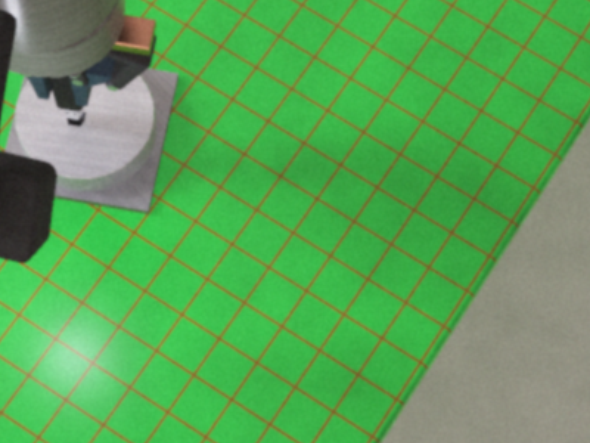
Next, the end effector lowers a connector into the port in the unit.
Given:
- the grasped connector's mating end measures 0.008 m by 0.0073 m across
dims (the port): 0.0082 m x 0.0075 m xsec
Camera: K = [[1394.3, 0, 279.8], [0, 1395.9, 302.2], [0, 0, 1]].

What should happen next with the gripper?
It's lined up and straight, so slide it straight in.
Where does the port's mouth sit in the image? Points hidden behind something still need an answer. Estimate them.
(75, 118)
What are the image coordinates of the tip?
(74, 111)
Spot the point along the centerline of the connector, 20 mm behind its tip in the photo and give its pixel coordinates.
(69, 92)
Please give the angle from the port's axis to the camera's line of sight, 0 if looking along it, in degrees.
26
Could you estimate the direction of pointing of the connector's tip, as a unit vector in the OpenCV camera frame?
[-0.02, 0.31, 0.95]
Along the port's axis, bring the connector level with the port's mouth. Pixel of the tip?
(75, 118)
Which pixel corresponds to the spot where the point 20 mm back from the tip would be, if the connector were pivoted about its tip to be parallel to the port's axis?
(68, 92)
